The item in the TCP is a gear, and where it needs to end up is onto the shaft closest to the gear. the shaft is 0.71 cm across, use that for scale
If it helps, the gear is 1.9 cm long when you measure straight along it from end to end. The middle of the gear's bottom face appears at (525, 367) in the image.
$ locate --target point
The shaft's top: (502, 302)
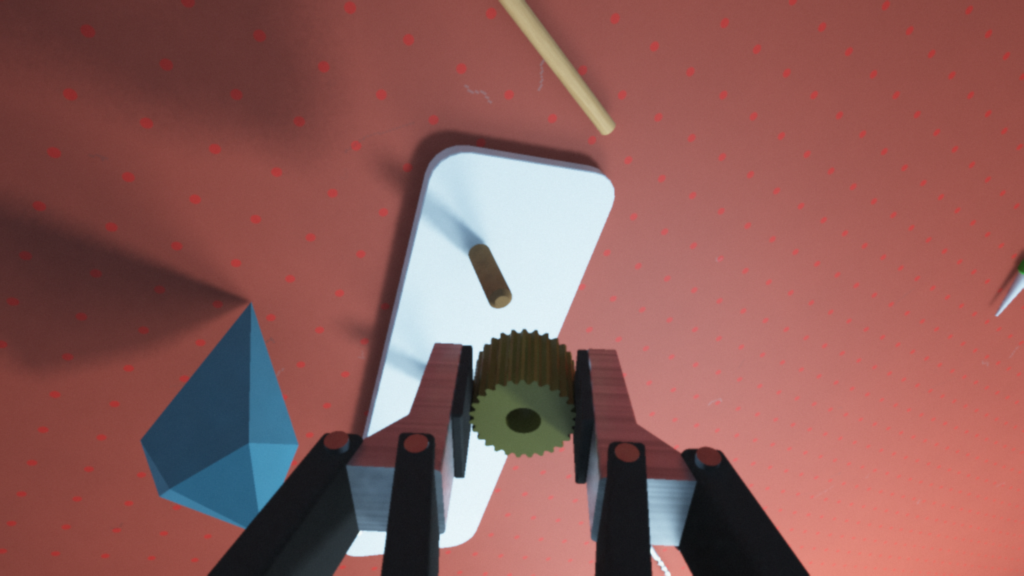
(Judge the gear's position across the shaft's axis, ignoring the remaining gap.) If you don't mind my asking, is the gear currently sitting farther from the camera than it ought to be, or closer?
farther

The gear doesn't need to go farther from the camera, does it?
No, it doesn't.

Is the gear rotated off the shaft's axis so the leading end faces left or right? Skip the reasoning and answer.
right

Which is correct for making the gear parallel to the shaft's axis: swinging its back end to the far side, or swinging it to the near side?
far side

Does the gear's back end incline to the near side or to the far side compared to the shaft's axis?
near side

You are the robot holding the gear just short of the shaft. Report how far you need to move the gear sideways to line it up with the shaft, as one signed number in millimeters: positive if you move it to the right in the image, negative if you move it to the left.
+2 mm

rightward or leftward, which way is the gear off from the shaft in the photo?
leftward

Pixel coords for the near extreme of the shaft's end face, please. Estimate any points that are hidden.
(499, 296)

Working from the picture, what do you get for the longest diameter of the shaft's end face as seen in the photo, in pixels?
15 px

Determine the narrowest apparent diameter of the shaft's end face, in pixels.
11 px

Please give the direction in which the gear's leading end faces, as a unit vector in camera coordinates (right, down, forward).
[0.04, -0.56, 0.83]

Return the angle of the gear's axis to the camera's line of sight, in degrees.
41.3°

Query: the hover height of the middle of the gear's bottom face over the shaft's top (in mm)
21 mm

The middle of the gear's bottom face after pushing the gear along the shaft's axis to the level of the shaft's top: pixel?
(501, 315)
